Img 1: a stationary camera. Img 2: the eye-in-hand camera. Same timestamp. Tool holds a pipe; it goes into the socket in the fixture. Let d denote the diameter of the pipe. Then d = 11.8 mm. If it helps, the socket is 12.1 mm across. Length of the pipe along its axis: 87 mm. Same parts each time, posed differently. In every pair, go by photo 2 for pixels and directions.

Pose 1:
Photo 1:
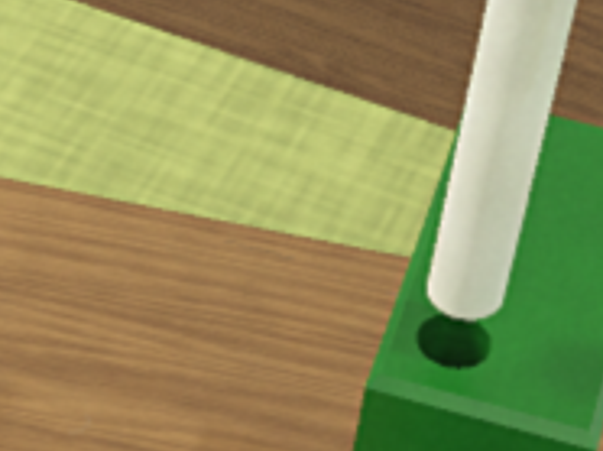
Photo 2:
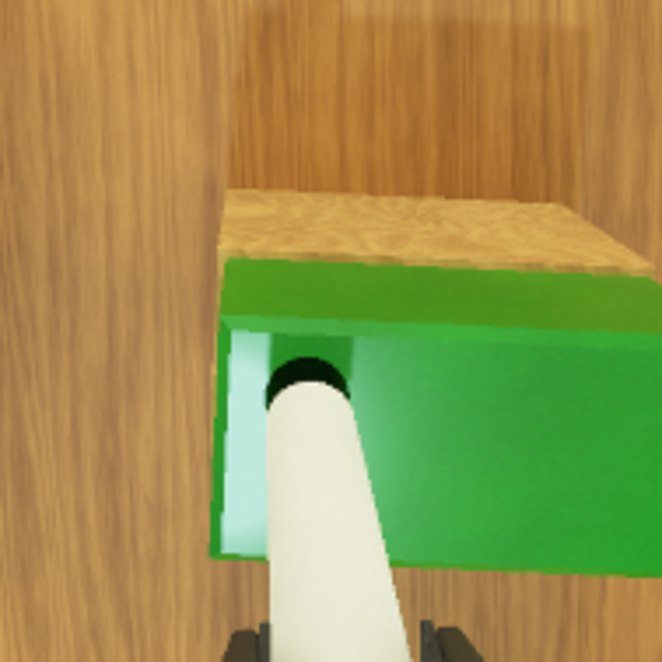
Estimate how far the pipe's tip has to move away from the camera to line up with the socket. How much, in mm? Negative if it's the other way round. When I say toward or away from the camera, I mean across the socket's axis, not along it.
0

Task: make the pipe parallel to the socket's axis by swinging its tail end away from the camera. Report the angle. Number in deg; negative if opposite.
0.0

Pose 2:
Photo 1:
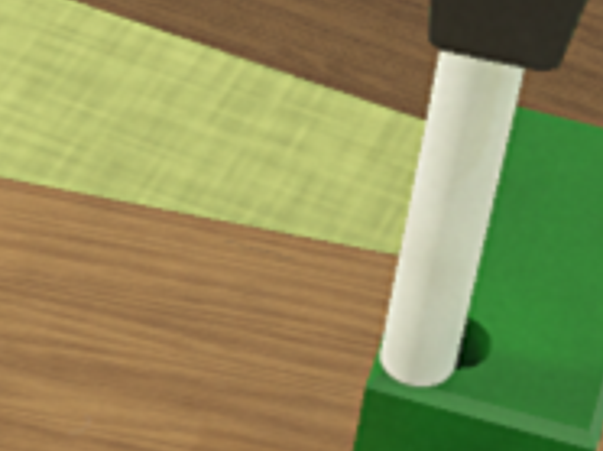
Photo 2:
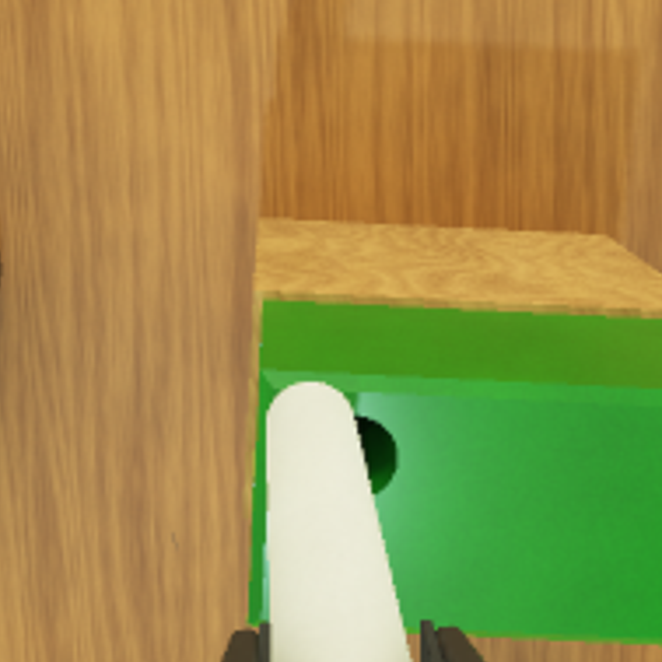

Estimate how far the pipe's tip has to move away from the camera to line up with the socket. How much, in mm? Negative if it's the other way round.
6

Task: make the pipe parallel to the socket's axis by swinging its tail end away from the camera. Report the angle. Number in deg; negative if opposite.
-0.1

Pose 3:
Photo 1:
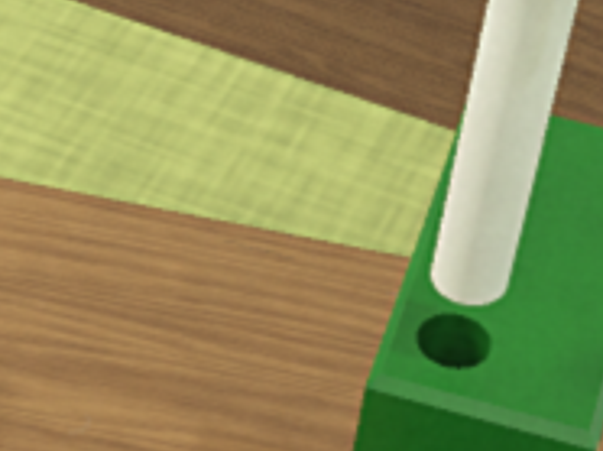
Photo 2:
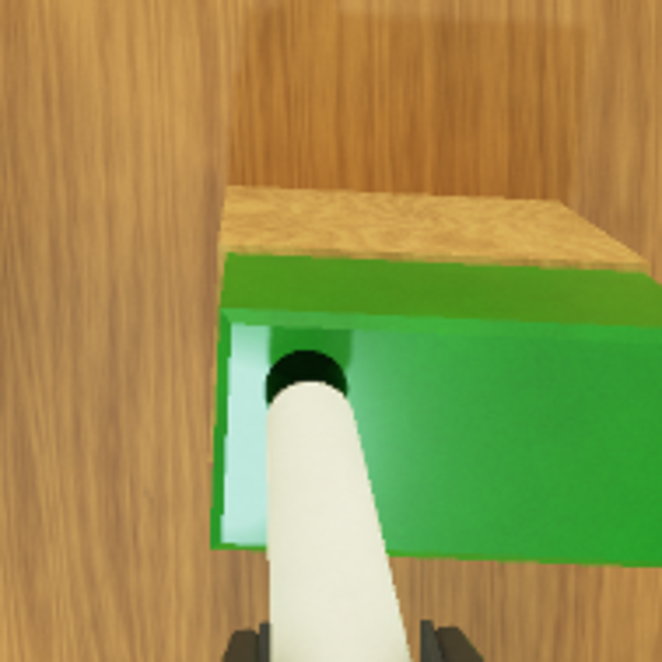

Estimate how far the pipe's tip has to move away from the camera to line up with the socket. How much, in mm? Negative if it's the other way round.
0

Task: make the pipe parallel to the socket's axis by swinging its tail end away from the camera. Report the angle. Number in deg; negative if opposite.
0.0

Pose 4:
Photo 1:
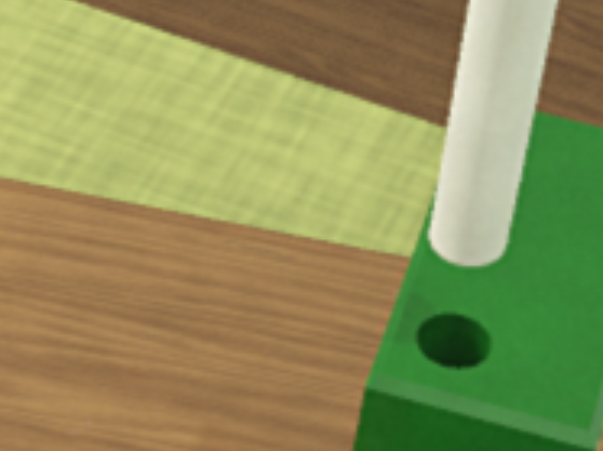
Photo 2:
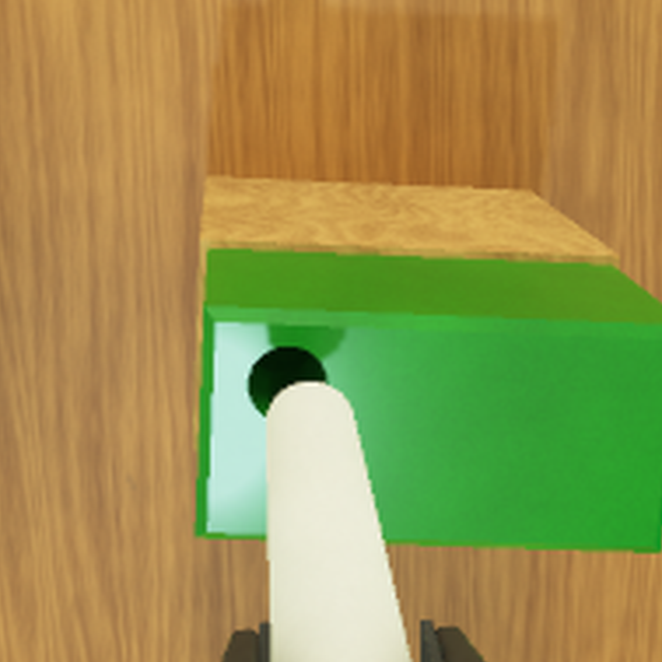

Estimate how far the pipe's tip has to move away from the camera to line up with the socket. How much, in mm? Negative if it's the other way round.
1

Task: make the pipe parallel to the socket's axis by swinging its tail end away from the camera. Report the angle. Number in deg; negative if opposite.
1.5
